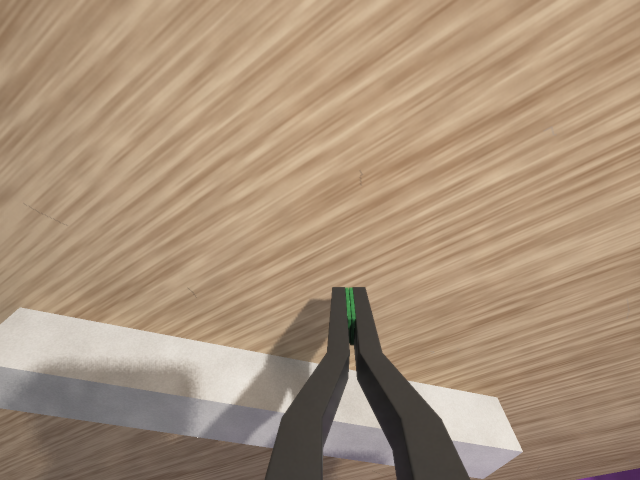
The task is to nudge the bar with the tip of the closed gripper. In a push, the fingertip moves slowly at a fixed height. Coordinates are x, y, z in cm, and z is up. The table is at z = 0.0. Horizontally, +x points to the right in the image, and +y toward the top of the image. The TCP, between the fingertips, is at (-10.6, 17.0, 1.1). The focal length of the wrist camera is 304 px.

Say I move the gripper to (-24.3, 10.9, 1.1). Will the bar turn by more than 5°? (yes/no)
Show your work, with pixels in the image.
The push goes from (348, 300) to (64, 386).
In the image, it goes mostly left.
The center of mass is at (273, 401). Projected to the push's height, it's at (274, 396).
The push's line passes above the center of mass.
Pushing left, above the center of mass, turns it counterclockwise.
Answer: yes
